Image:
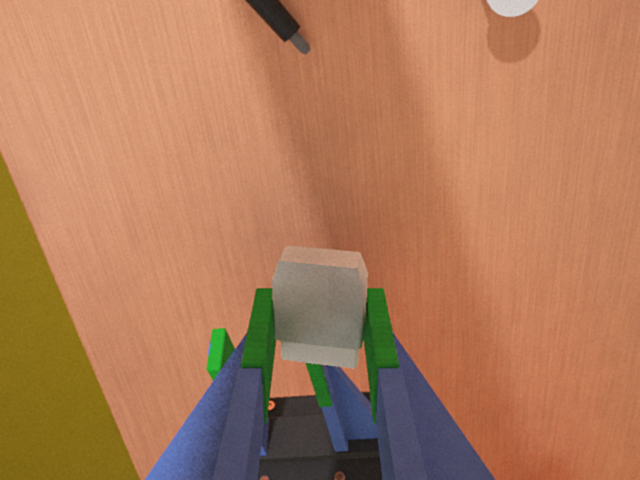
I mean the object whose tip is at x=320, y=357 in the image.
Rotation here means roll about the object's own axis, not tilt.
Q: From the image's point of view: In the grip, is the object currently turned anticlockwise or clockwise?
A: Clockwise
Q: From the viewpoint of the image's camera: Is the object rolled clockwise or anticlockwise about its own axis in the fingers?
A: Clockwise
